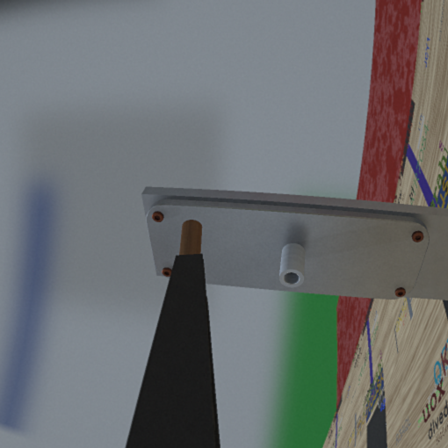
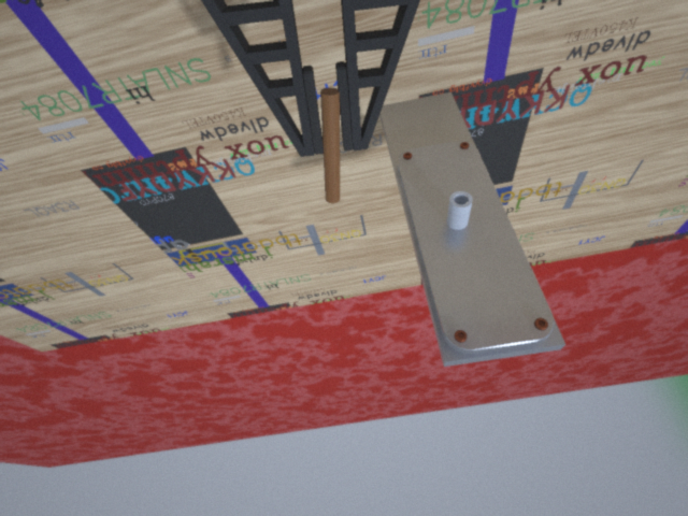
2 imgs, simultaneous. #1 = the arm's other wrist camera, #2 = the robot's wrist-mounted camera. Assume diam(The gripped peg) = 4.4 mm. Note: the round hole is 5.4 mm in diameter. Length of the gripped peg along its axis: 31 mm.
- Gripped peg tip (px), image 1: (192, 226)
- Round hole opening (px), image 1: (291, 278)
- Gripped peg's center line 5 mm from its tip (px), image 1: (190, 243)
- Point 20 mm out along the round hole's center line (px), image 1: (287, 322)
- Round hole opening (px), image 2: (461, 199)
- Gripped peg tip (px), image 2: (332, 198)
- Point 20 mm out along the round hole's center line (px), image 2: (467, 161)
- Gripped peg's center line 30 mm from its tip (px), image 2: (330, 95)
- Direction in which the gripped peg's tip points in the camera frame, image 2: [0.00, 0.68, 0.73]
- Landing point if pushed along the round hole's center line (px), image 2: (349, 265)
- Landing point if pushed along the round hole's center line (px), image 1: (221, 150)

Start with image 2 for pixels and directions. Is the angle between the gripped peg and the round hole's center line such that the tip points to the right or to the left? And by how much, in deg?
Left, 7 deg

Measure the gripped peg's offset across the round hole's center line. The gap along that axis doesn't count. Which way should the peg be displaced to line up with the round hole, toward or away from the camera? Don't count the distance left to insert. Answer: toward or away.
away

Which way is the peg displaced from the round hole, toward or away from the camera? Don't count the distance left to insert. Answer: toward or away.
toward

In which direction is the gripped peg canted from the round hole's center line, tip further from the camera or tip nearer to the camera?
Nearer

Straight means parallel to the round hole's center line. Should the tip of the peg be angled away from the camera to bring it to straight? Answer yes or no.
yes

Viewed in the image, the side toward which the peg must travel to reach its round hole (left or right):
Right

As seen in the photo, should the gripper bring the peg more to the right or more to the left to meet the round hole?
It should bring it more to the right.
